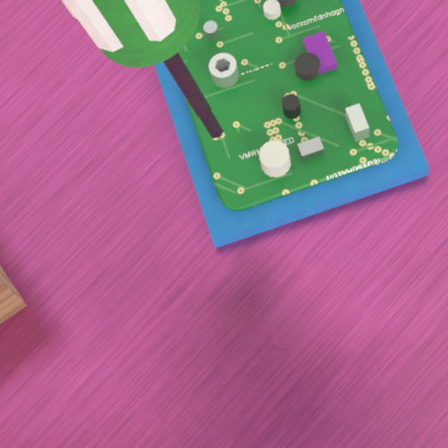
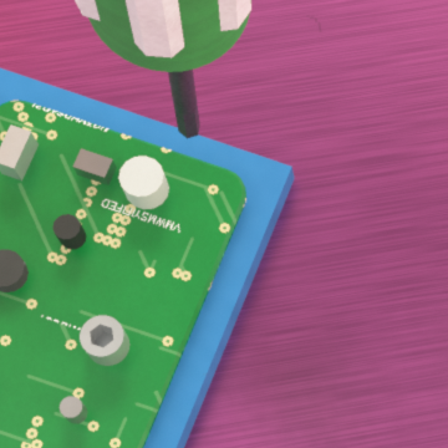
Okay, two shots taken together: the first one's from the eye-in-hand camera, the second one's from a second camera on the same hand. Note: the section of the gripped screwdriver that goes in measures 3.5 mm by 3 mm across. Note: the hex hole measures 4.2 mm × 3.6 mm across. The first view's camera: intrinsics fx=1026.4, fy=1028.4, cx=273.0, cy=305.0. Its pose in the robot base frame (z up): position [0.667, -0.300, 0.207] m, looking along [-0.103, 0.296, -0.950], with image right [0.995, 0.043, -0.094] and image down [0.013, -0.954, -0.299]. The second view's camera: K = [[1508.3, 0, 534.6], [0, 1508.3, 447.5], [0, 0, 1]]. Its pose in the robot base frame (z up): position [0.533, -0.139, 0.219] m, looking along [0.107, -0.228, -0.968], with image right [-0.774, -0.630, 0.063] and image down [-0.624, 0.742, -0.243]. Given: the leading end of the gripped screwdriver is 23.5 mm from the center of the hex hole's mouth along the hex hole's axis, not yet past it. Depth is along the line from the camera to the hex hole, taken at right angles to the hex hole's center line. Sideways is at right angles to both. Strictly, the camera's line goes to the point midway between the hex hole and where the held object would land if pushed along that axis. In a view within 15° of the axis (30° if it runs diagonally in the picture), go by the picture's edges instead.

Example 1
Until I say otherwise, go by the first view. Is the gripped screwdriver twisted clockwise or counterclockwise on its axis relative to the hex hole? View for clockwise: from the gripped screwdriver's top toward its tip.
Clockwise
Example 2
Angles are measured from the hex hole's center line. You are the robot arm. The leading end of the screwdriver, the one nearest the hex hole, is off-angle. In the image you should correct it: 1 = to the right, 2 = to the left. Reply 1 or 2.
2
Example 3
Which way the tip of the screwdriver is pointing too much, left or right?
It points too much to the right.
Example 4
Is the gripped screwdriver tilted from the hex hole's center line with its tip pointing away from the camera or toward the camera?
Toward
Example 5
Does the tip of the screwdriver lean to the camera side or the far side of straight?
It leans to the camera side, by 2.3°.
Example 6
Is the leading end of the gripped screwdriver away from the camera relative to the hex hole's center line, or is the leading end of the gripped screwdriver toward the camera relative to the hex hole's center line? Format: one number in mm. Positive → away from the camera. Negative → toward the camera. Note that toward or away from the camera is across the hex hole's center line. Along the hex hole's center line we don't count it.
-30.6
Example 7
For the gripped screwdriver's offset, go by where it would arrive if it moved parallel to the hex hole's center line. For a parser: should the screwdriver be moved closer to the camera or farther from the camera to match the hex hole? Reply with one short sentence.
It should be moved farther from the camera.
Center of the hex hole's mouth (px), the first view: (222, 65)
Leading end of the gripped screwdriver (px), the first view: (216, 132)
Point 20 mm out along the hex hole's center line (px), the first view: (210, 21)
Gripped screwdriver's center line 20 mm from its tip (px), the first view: (189, 88)
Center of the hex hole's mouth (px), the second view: (101, 335)
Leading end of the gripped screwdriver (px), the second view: (189, 128)
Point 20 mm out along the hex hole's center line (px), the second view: (73, 294)
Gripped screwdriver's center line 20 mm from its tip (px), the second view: (181, 77)
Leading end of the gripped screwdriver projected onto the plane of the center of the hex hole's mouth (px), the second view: (211, 190)
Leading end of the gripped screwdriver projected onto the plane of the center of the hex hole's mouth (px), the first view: (230, 176)
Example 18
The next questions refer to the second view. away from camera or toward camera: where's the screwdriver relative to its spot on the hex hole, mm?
away from camera, 15.6 mm
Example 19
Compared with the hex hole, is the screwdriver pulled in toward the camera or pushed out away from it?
Pushed out
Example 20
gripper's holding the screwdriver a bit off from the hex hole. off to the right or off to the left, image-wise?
to the right
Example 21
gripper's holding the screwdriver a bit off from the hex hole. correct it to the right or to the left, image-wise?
to the left
